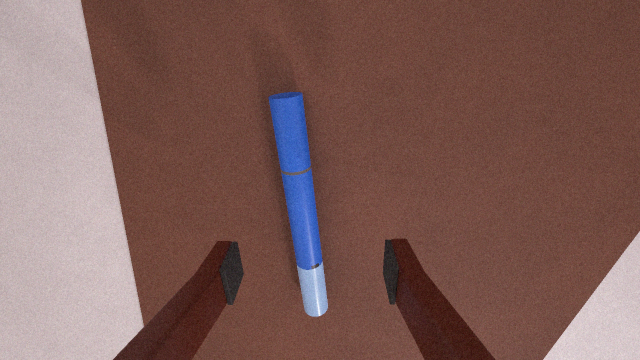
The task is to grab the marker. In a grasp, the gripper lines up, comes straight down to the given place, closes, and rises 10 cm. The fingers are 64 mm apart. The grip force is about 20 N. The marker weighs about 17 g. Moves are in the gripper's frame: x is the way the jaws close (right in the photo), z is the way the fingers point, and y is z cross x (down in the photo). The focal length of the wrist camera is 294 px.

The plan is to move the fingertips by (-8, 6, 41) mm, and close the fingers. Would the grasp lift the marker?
Yes

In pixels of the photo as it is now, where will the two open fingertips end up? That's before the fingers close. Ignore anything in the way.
(247, 218) and (356, 217)

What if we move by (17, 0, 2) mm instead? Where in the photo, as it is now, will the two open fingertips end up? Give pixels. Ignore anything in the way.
(278, 254) and (420, 252)

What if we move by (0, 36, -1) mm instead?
(251, 315) and (380, 315)

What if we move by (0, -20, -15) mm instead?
(222, 242) and (393, 239)
